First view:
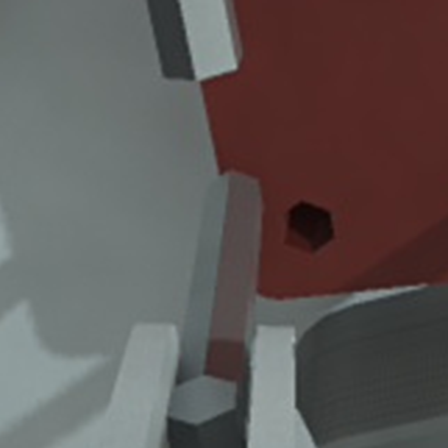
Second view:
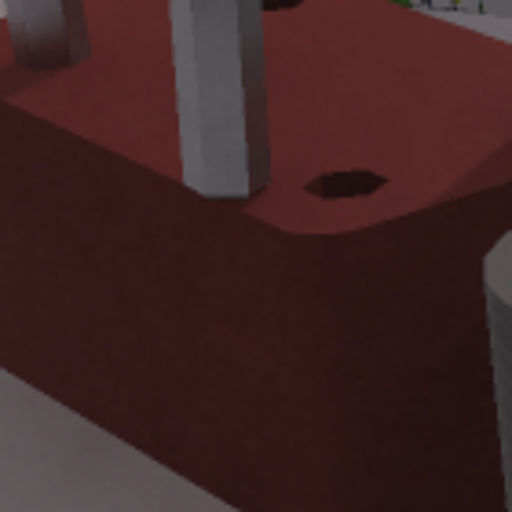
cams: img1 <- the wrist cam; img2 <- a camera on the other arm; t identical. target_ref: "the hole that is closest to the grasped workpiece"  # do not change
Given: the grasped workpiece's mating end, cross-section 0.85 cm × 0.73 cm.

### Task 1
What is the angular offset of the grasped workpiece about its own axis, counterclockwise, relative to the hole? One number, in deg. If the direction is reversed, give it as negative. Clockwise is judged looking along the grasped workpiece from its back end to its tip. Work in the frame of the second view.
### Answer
-2
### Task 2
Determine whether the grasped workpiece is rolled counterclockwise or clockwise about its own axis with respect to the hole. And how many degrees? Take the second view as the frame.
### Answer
clockwise, 2°
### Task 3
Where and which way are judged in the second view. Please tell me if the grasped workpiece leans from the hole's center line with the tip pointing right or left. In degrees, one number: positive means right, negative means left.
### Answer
-5
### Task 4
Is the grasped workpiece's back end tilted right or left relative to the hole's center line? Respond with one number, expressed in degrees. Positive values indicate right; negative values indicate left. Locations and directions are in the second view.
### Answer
+5
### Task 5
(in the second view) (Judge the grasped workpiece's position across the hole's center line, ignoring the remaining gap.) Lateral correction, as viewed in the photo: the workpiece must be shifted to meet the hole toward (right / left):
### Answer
Right
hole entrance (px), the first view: (306, 227)
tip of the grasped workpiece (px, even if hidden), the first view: (235, 194)
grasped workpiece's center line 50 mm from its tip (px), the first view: (210, 402)
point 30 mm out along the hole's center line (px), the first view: (286, 336)
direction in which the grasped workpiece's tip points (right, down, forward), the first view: [0.00, -0.45, 0.89]
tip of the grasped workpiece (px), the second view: (228, 188)
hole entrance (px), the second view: (345, 184)
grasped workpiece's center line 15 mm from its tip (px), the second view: (217, 31)
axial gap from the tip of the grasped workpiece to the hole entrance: 0.4 mm
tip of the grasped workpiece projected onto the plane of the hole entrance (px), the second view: (229, 192)
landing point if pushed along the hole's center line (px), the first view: (235, 193)
